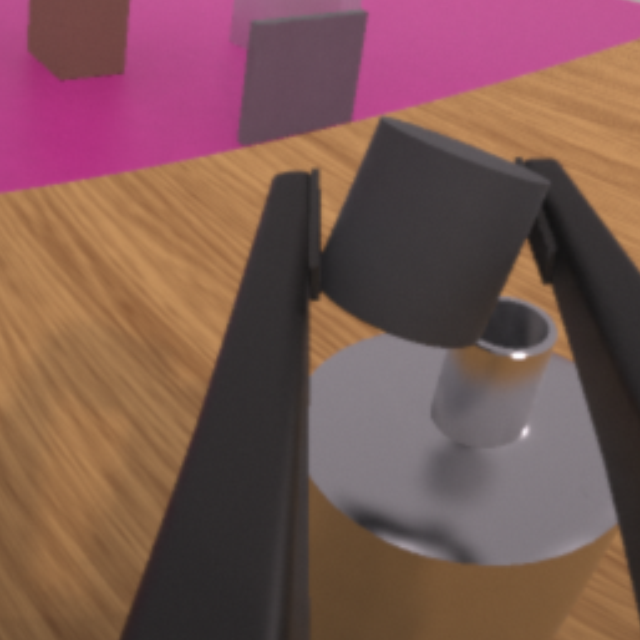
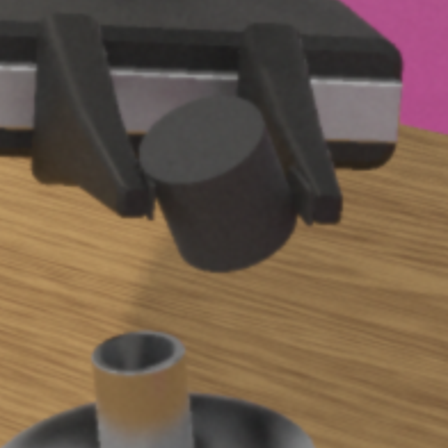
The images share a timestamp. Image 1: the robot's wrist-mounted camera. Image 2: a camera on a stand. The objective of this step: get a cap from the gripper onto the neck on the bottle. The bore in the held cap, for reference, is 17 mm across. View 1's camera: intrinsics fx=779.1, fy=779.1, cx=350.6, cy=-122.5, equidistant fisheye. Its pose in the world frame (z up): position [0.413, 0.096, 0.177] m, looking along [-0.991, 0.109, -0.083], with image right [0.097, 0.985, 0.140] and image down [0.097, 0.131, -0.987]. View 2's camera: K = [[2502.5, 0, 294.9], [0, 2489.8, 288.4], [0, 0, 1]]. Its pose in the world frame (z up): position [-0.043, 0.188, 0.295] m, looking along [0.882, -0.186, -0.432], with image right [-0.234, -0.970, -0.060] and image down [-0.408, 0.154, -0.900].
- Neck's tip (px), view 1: (507, 323)
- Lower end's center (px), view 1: (395, 306)
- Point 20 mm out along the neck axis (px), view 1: (538, 208)
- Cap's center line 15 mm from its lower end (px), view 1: (445, 195)
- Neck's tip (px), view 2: (137, 351)
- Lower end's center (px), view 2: (237, 229)
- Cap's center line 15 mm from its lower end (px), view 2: (211, 165)
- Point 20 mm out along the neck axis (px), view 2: (126, 241)
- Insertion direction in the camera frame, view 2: [0.06, 0.90, 0.43]
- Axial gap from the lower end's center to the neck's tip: 13.0 mm
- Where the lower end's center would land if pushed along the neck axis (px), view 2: (242, 298)
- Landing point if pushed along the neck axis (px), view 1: (378, 384)
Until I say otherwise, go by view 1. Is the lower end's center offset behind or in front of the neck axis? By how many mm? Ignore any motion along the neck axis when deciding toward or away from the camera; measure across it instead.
20.1 mm in front
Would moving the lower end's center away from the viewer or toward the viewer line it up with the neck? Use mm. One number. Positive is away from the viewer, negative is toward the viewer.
20.1
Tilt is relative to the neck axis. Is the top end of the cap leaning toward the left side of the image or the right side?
Right side
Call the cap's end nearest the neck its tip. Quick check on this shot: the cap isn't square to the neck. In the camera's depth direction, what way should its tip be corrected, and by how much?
Away from the camera, 18.9°
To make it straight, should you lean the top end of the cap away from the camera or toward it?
toward
